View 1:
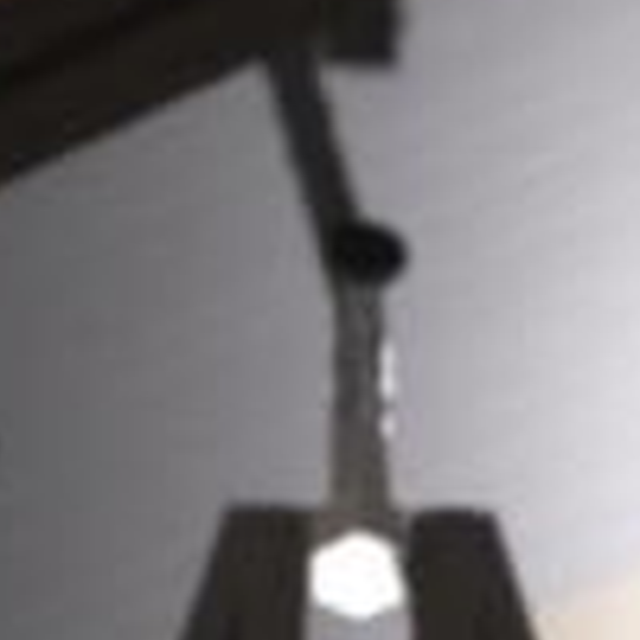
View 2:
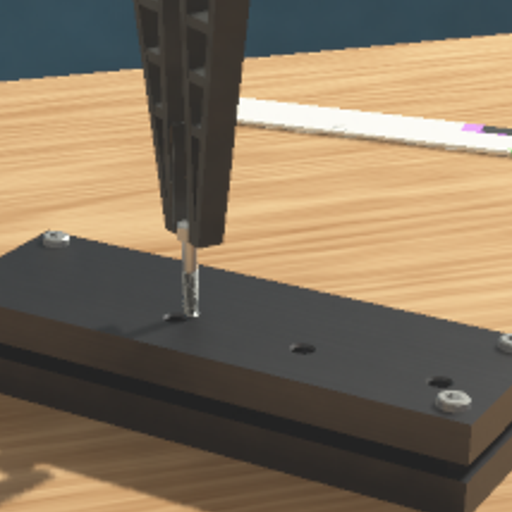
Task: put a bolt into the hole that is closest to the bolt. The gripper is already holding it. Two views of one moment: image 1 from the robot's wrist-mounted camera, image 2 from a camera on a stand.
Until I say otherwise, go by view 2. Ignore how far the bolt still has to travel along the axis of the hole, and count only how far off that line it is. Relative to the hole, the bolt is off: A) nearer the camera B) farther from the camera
B
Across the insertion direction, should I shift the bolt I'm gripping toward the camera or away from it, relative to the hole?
I should shift it toward the camera.
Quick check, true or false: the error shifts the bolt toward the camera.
False
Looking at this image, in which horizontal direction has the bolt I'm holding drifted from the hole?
To the right.
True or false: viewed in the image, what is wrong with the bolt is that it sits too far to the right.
True
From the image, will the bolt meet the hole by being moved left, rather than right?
Yes
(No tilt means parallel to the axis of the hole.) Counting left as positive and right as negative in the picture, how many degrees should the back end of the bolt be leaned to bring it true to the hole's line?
-3.0°
